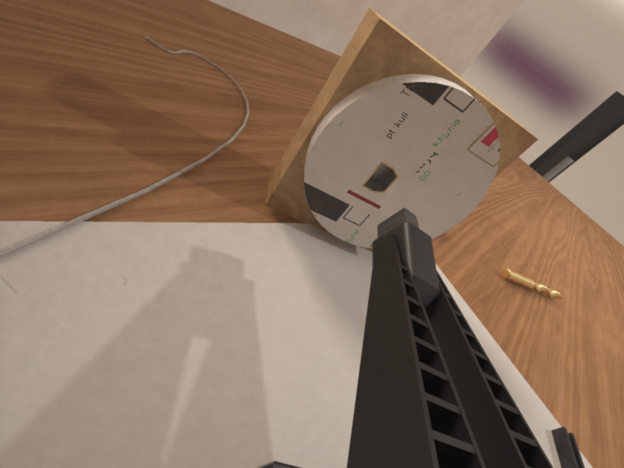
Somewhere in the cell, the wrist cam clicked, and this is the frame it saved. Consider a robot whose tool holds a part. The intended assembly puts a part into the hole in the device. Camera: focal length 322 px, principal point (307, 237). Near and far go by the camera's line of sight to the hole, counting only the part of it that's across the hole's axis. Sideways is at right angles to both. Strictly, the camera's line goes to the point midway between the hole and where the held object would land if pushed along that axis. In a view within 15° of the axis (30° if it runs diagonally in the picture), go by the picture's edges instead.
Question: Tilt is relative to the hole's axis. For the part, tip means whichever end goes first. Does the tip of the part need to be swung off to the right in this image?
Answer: No.

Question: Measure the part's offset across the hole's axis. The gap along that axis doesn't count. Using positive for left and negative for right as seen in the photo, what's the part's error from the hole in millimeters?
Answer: -2.2 mm

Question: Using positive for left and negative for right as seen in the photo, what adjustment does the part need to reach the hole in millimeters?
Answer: +2.2 mm

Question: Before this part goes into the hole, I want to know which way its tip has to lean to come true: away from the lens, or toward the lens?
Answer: Away from the lens

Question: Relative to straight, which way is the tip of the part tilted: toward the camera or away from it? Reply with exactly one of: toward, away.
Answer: toward

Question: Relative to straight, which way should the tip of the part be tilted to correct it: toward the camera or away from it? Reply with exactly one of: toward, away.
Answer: away

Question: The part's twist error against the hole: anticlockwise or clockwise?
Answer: The twist error is clockwise.

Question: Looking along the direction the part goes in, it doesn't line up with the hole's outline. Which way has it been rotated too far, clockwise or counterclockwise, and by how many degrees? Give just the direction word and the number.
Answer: clockwise 7

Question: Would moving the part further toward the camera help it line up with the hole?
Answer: No

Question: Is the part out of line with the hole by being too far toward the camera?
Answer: Yes

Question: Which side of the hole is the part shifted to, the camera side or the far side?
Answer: The camera side, 4.2 mm.
